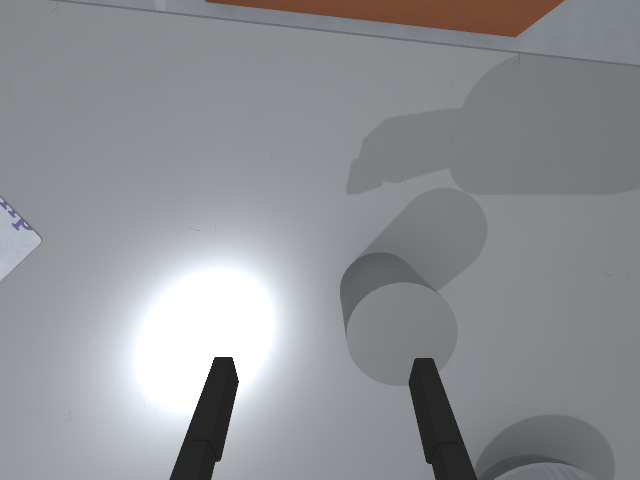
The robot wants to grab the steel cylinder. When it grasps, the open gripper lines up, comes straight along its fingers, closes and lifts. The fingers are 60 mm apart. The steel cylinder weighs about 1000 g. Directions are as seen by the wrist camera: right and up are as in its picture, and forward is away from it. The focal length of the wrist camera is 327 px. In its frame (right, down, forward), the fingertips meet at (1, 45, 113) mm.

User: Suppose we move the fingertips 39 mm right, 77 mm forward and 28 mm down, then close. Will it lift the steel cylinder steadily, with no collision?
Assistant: No.

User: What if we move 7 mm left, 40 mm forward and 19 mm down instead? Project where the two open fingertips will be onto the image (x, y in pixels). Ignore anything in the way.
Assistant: (242, 376) and (371, 377)

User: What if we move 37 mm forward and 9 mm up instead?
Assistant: (257, 318) and (388, 318)

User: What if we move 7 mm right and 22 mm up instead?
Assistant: (255, 305) and (430, 306)

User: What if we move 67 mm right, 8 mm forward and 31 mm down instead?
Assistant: (424, 445) and (587, 446)

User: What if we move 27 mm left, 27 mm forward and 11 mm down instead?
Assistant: (189, 368) and (329, 369)

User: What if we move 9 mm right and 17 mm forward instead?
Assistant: (270, 352) and (422, 353)

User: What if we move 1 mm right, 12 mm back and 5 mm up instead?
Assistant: (229, 367) and (424, 369)
